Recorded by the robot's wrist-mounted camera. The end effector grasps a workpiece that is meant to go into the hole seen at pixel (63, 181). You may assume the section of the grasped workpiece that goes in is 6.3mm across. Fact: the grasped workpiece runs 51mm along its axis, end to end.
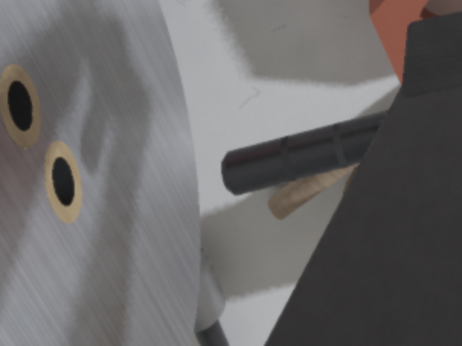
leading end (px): (225, 175)
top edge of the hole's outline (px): (58, 156)
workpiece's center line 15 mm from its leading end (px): (328, 148)
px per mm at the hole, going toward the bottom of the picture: 7.3
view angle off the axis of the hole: 66 deg
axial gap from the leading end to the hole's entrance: 21.9 mm
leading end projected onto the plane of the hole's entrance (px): (77, 218)
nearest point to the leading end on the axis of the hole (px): (213, 137)
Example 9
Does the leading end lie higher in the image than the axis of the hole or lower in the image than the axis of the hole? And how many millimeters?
5.5 mm lower
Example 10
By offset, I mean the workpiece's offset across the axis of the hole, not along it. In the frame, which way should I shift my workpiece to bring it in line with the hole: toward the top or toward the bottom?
top
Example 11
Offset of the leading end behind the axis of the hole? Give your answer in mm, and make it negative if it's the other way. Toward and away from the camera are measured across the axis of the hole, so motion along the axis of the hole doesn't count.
2.2
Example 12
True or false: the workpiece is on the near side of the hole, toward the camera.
False
